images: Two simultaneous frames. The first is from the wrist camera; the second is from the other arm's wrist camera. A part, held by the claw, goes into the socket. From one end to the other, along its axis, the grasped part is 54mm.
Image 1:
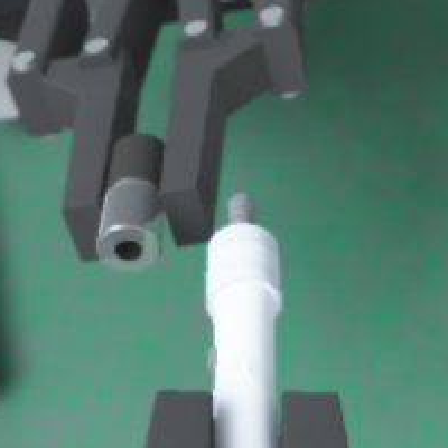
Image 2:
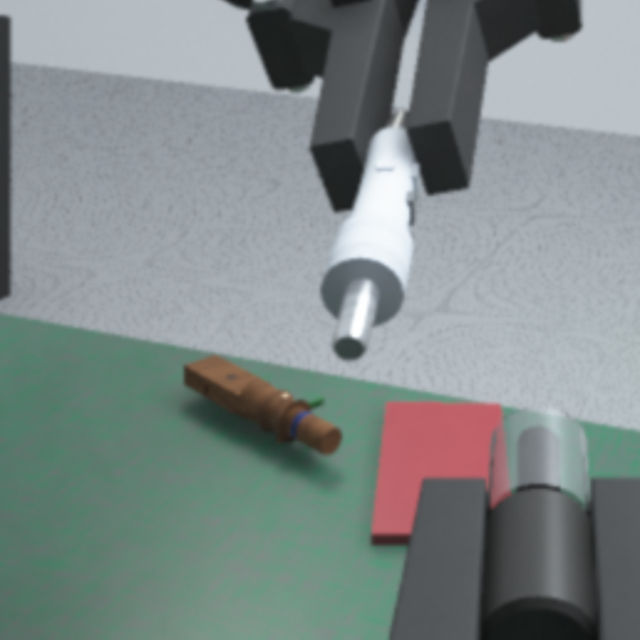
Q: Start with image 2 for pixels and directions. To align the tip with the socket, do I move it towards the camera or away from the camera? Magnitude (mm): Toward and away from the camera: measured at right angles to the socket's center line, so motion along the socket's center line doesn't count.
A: Away, 6 mm

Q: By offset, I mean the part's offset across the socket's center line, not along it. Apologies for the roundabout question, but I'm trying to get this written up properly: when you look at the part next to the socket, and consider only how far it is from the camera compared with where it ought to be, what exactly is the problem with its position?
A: It's too close to the camera
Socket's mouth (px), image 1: [128, 250]
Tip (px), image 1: [242, 201]
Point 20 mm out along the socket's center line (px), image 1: [114, 354]
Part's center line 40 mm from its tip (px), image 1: [246, 445]
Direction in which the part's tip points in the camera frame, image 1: [-0.01, -0.51, 0.86]
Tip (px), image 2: [348, 348]
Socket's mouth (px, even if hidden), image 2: [538, 442]
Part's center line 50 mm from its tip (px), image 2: [400, 133]
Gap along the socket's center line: 4 mm
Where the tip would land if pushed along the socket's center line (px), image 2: [343, 371]
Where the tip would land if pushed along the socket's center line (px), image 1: [242, 185]
